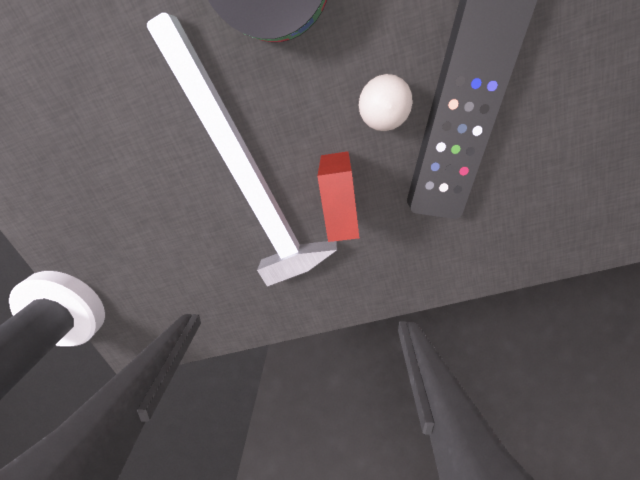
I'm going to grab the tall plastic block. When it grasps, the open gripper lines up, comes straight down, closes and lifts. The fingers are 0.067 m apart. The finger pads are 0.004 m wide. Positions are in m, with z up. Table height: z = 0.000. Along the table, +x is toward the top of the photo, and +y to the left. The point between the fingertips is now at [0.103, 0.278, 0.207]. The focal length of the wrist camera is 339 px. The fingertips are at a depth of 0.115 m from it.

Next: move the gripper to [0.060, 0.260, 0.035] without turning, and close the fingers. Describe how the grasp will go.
It slips out as the fingers close.

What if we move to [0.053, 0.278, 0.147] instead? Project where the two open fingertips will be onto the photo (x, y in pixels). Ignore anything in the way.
[252, 318] and [371, 323]

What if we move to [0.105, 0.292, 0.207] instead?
[159, 311] and [357, 318]
